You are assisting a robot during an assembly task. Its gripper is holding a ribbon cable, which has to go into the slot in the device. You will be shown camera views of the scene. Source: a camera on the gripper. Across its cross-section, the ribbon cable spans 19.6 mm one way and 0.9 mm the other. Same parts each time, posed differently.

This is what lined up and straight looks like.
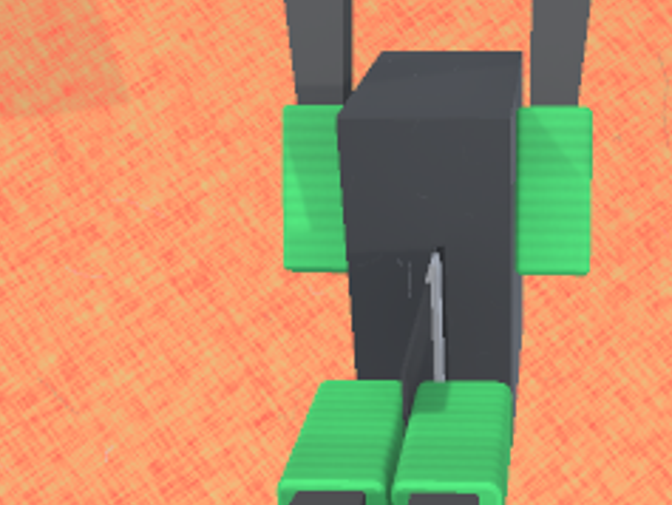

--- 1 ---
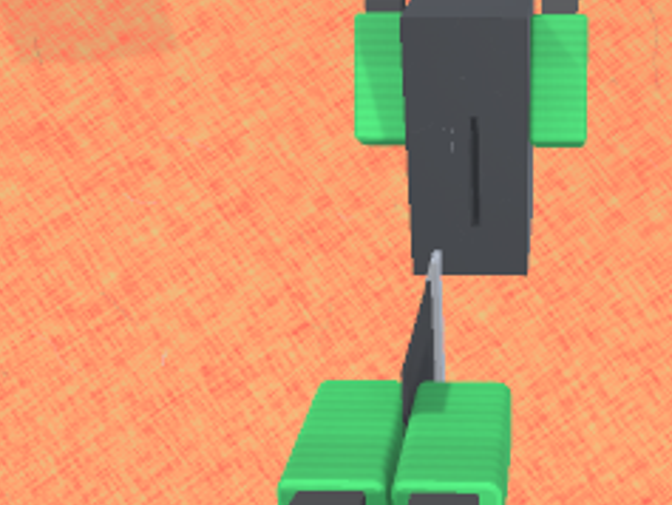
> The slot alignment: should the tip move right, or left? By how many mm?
0 mm

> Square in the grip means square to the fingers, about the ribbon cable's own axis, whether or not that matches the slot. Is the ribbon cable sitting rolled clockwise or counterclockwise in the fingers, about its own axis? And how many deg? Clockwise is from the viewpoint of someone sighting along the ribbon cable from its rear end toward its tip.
0°

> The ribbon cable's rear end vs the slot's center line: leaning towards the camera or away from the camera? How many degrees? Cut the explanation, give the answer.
0°
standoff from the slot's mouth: 65 mm

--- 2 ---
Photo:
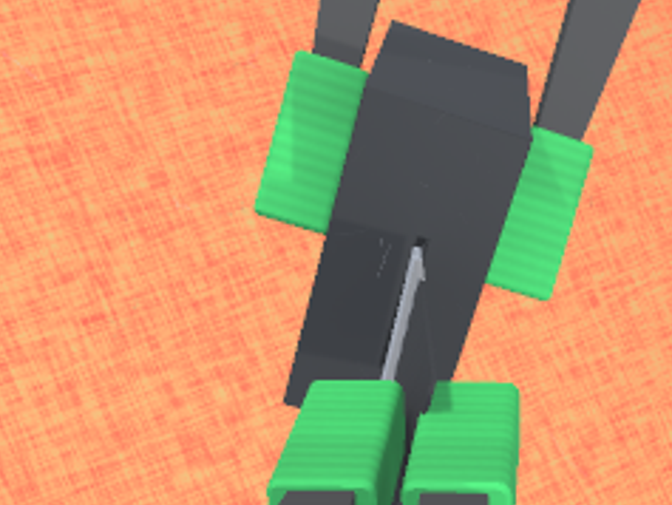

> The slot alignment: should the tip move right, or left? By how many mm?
0 mm

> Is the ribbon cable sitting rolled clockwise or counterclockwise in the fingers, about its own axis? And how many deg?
16° clockwise

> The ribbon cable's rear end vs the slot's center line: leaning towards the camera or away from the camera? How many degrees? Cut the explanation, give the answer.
1° away

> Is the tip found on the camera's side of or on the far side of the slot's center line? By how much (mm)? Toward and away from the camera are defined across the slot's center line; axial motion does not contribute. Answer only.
0 mm
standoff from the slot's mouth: 3 mm
